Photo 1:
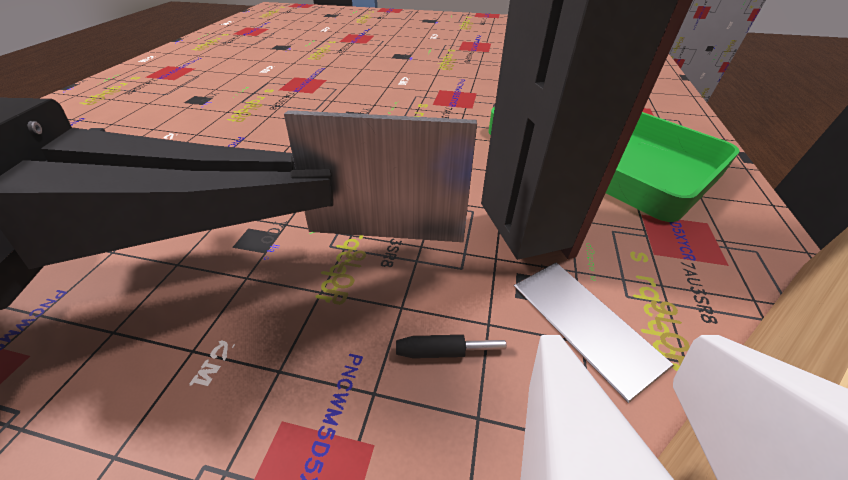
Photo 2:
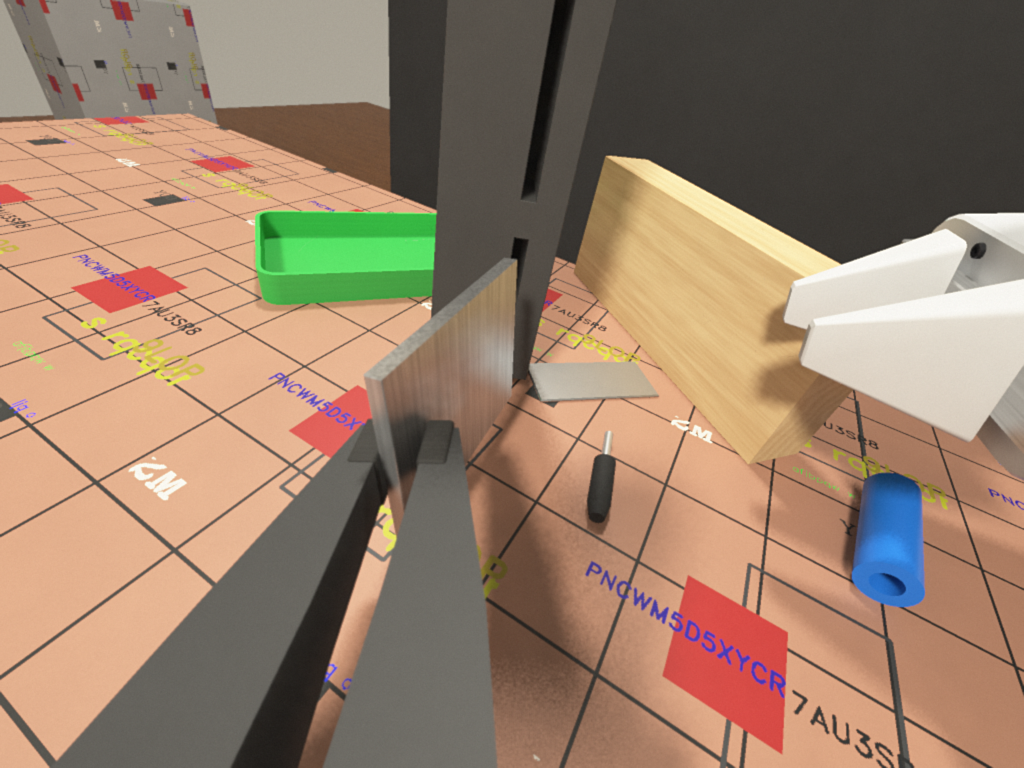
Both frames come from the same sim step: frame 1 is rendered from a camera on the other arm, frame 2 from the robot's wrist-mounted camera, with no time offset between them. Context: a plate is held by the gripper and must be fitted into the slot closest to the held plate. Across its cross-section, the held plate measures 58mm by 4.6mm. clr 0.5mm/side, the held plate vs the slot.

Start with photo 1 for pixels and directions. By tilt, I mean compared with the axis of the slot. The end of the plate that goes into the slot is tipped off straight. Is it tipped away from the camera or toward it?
toward
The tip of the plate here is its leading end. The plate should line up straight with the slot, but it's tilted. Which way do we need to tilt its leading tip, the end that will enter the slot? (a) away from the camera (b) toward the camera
a
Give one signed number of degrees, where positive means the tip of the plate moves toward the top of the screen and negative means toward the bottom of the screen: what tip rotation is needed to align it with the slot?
14
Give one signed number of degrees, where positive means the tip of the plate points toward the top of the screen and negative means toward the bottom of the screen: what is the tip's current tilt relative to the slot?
-14
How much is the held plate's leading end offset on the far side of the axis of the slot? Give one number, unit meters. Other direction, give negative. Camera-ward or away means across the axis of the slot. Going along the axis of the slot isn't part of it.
-0.0011
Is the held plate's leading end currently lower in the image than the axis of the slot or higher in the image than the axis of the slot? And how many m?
higher, 0.0014 m
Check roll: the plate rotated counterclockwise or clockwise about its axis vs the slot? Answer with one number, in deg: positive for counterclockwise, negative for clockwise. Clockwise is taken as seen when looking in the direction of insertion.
8
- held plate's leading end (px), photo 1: [469, 187]
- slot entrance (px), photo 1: [517, 181]
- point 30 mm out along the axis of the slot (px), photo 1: [455, 193]
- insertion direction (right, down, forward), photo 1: [0.96, -0.20, 0.19]
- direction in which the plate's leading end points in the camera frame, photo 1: [1.00, 0.07, -0.05]
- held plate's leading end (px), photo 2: [508, 333]
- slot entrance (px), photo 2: [509, 306]
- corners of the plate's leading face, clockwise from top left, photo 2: [504, 257], [517, 259], [511, 395], [501, 393]
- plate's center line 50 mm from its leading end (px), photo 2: [444, 410]
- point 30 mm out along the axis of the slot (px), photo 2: [507, 347]
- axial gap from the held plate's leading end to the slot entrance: 0.0236 m
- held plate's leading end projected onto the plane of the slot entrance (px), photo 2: [509, 302]
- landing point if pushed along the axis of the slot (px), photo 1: [518, 178]
